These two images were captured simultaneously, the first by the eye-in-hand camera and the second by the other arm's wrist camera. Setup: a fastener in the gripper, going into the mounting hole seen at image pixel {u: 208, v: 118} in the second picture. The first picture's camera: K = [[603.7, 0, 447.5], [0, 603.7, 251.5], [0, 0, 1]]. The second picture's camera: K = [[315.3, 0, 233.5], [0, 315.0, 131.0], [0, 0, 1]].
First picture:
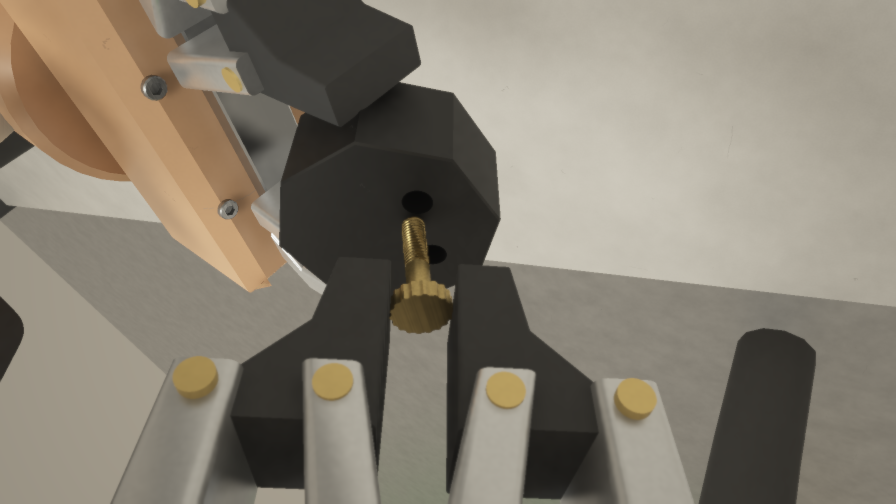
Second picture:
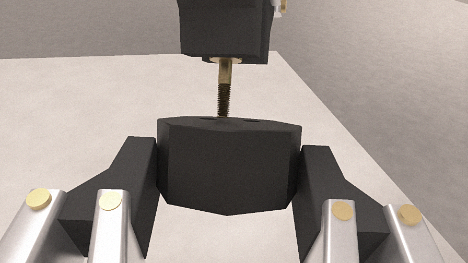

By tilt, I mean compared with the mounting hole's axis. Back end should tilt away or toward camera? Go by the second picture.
toward
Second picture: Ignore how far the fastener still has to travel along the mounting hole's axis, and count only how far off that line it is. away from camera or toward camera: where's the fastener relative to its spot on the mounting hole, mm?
toward camera, 1.8 mm
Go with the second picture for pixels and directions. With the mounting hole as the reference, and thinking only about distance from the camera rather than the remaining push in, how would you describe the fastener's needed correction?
Further from the camera
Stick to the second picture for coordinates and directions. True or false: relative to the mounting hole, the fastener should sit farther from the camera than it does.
True
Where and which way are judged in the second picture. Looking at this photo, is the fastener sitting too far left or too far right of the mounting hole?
It's sitting too far right.
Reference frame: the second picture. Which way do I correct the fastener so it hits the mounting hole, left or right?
left
